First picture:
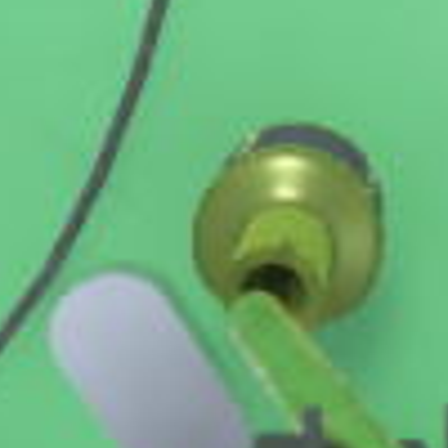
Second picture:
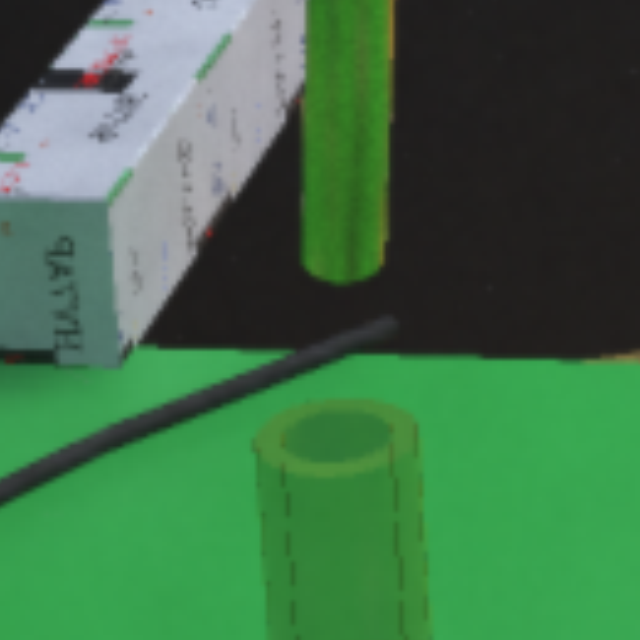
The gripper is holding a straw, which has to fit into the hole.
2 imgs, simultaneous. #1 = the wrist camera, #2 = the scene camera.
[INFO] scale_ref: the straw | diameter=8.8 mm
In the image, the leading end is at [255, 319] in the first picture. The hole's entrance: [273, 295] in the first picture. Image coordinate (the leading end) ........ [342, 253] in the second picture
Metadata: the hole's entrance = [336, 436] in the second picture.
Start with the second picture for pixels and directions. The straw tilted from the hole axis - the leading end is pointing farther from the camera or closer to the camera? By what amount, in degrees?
Farther, 18 degrees
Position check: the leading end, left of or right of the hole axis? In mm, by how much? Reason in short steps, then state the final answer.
Leading end at [342, 253], hole at [336, 436]
Gap along the axis ≈ 20.2 mm
Pushed straight in, it lands at [353, 428]
Its miss has a component of 17.5 px right
Scale that way ≈ 9.49 px/mm
Offset = 17.5 / 9.49 = 1.8 mm
So: Right, 1.8 mm
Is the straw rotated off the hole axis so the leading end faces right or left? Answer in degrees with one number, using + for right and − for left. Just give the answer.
-4
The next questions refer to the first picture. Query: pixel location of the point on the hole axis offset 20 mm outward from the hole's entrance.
[262, 331]
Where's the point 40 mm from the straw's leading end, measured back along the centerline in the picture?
[325, 412]
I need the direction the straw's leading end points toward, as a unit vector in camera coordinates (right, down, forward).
[-0.33, -0.22, 0.92]
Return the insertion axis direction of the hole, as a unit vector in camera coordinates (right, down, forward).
[-0.02, -0.23, 0.97]
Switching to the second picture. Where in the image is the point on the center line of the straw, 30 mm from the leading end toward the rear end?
[349, 30]
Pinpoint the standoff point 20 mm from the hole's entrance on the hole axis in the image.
[325, 263]
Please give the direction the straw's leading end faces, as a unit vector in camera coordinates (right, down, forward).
[-0.07, 0.84, 0.55]
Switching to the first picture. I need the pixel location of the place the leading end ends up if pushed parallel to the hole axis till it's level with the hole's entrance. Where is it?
[266, 283]
